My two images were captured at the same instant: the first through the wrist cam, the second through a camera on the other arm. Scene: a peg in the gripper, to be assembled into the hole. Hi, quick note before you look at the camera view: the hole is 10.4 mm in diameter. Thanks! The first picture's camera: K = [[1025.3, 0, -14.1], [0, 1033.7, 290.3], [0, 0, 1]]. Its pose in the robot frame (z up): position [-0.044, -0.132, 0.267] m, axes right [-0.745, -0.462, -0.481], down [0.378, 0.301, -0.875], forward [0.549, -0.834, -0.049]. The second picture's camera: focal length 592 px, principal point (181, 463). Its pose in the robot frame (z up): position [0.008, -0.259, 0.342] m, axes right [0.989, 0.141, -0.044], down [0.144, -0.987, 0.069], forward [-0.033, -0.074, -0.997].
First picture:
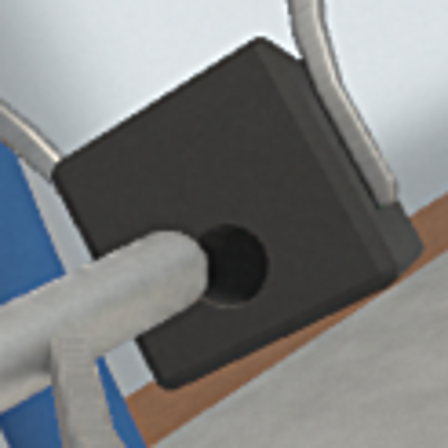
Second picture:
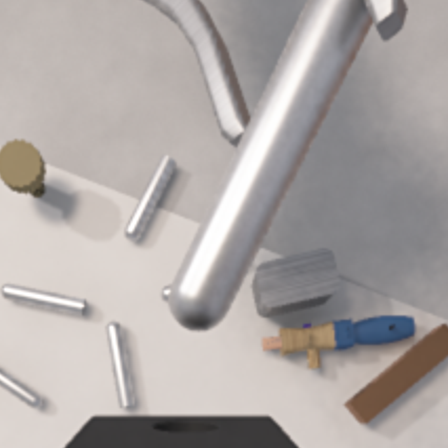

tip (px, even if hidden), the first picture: (190, 259)
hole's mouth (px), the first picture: (227, 266)
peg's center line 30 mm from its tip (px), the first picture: (12, 352)
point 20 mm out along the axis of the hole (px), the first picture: (187, 278)
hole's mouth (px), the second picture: (186, 425)
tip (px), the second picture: (185, 327)
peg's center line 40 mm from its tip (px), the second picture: (314, 63)
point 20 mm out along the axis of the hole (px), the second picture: (186, 295)
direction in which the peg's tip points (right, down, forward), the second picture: [-0.45, 0.88, 0.17]
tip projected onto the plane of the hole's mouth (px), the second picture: (185, 428)
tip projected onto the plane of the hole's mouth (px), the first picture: (220, 252)
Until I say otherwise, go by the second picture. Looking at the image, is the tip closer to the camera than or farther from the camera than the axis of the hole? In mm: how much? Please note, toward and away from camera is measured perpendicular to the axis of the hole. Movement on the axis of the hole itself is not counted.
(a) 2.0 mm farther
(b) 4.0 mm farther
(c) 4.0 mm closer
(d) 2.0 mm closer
d
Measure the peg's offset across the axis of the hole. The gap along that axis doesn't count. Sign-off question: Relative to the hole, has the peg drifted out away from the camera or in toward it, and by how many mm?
In toward the camera, 2.0 mm
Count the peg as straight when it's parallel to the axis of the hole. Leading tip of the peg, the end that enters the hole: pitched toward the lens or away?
Toward the lens
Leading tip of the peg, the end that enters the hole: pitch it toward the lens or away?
Away
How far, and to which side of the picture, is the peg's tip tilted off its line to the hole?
27° to the left
